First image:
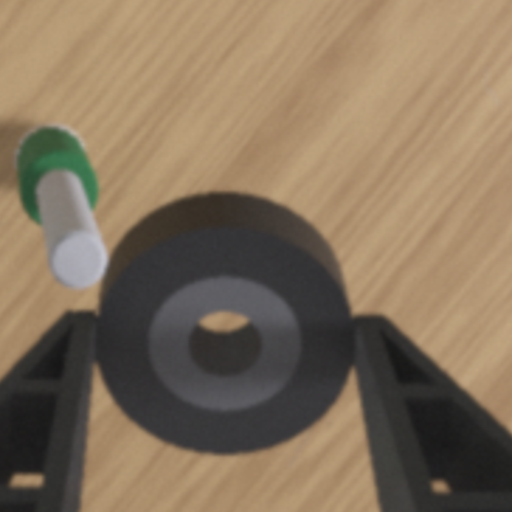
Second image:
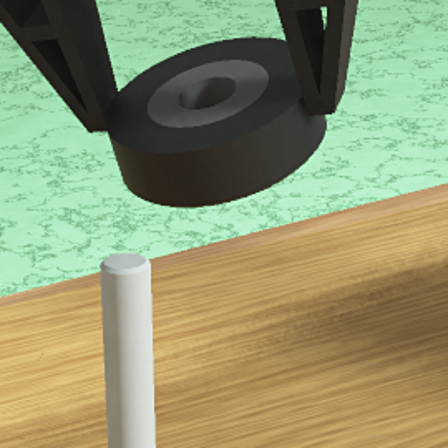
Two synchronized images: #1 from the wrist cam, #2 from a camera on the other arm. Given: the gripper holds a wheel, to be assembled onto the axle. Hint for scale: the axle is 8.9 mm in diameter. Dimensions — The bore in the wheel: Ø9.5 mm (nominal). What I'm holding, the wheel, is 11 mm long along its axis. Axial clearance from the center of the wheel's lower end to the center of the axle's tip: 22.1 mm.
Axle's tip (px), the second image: (125, 260)
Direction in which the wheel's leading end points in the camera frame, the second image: [0.36, 0.74, 0.57]
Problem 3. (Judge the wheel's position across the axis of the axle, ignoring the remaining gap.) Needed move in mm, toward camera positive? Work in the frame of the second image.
-8 mm
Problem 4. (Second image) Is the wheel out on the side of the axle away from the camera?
No
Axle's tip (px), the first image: (77, 260)
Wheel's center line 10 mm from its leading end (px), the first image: (224, 341)
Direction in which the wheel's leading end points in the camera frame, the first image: [0.03, -0.30, 0.95]
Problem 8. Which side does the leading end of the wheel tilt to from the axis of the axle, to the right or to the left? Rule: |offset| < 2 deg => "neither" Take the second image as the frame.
Right
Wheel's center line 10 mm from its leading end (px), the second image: (208, 97)
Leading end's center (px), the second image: (223, 150)
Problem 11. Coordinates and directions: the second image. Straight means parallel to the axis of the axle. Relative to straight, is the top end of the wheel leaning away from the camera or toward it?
It leans 12 degrees toward the camera.
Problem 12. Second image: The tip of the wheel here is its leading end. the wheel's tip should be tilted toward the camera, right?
yes
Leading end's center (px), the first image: (222, 300)
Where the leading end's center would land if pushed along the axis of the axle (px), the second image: (223, 274)
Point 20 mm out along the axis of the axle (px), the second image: (121, 152)
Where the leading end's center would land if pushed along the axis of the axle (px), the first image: (197, 262)
